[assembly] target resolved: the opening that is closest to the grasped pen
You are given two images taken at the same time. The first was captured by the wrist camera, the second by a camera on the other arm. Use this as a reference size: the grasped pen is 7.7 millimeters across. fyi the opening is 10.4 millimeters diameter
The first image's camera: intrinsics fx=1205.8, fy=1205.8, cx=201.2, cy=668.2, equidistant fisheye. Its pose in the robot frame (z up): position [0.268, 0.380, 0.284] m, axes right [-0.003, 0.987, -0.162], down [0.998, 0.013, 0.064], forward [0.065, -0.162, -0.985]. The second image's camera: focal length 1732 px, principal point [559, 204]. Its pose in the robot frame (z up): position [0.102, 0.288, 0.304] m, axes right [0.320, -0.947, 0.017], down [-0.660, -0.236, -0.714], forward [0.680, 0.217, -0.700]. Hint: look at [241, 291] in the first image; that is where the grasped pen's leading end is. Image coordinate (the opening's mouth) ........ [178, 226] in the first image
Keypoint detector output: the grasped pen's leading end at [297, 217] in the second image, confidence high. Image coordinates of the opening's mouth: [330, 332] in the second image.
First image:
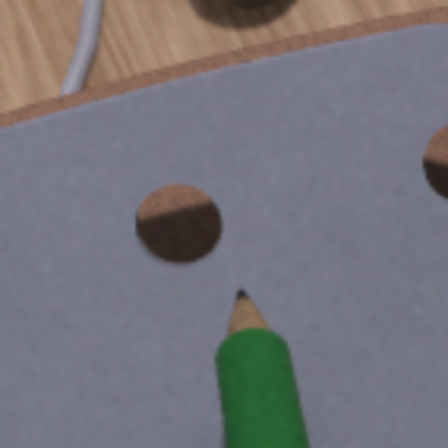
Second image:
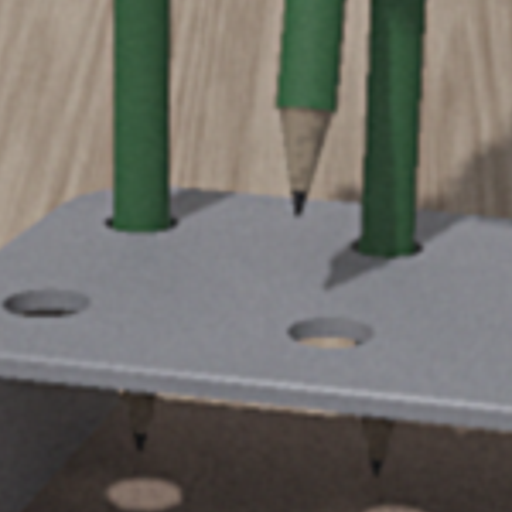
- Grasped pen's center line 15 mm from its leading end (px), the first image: [254, 369]
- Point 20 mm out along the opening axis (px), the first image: [165, 261]
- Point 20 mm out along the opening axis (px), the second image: [336, 171]
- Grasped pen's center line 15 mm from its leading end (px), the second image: [307, 95]
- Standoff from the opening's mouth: 11.8 mm
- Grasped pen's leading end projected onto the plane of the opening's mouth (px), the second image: [294, 308]
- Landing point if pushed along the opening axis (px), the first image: [242, 268]

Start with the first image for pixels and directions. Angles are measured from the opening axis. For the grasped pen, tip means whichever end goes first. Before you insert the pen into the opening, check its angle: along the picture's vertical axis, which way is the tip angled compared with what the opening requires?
Up

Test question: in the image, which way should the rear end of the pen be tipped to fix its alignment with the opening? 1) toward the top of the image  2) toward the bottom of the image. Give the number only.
1

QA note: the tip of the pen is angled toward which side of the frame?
Left

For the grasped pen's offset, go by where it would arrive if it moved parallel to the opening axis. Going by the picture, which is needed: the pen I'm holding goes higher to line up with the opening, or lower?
higher

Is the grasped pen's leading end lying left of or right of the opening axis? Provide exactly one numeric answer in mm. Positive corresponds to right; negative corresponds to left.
+7.7

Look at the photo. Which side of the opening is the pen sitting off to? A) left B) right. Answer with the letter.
B

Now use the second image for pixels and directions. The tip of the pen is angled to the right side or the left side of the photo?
It is angled to the left side.

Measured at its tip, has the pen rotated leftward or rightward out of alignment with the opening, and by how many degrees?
Leftward, 3°

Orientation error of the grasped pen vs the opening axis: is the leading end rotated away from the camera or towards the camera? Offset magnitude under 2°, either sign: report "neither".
Towards
